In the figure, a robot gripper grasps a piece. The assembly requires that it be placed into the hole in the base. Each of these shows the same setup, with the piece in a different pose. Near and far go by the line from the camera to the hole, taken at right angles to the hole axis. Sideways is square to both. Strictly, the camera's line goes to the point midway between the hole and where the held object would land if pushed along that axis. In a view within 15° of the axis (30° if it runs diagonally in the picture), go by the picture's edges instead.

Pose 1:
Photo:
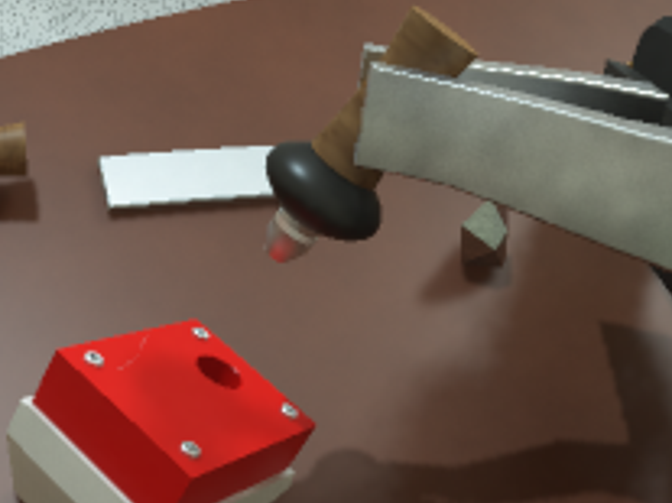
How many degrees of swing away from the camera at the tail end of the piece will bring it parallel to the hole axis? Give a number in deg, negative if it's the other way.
1

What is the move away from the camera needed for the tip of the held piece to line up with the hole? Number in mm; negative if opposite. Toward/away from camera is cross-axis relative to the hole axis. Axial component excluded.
-2
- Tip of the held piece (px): (275, 254)

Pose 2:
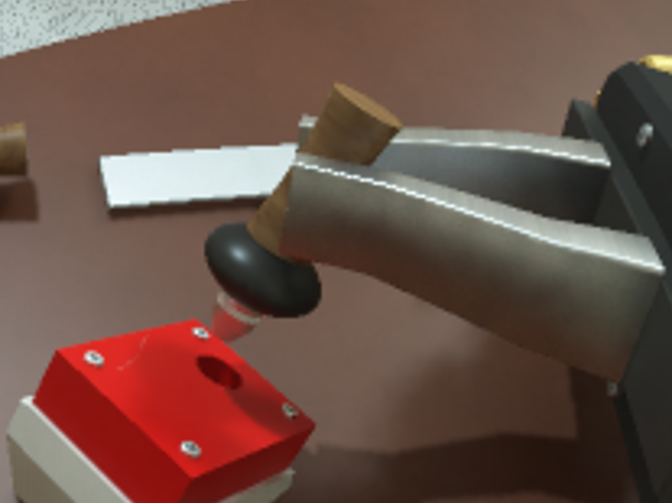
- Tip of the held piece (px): (222, 334)

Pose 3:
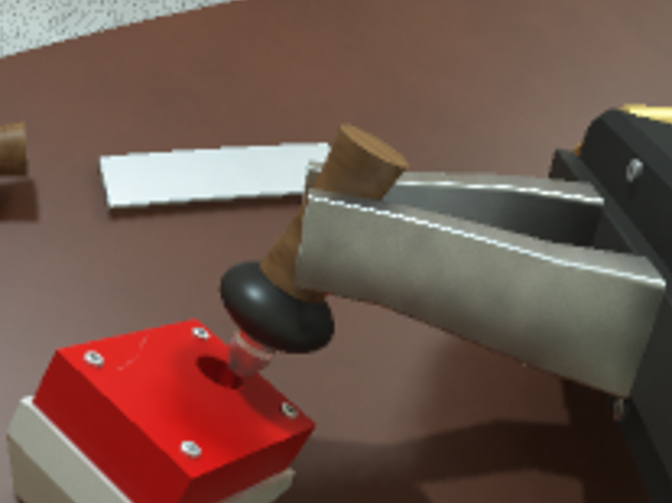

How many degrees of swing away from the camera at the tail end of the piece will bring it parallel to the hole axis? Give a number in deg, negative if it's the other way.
0

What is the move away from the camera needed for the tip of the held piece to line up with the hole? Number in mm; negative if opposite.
-4
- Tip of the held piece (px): (239, 369)

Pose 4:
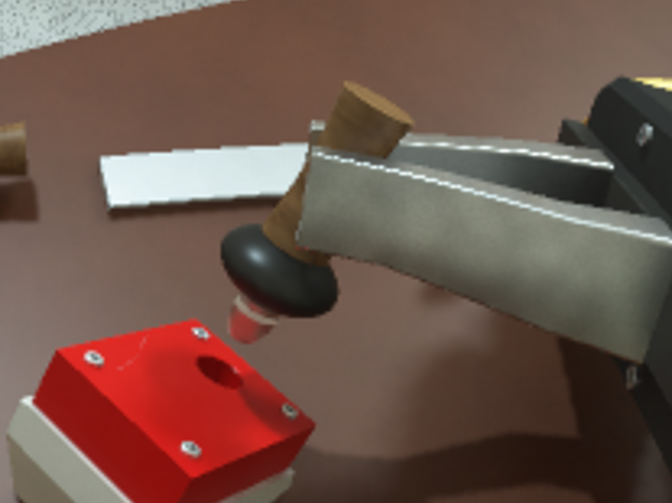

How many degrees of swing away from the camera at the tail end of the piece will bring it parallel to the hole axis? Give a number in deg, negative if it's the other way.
0

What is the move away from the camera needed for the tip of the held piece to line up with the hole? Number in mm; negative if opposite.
0
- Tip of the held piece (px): (240, 337)

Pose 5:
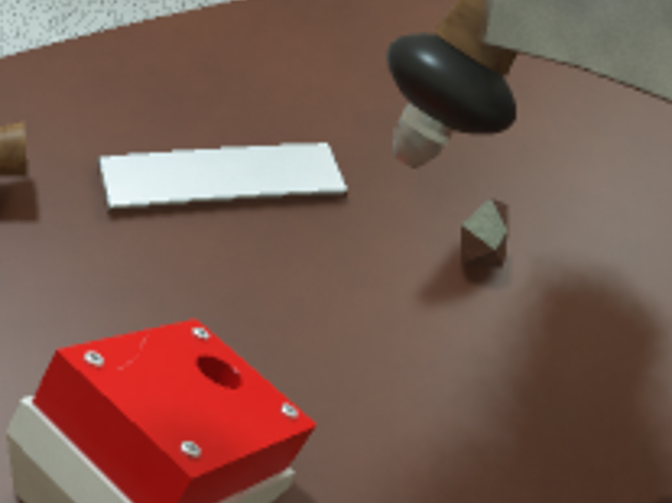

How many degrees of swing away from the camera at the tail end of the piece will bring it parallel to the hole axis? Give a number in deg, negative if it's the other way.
0

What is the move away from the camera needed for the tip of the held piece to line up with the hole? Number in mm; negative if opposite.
5
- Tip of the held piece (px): (404, 161)
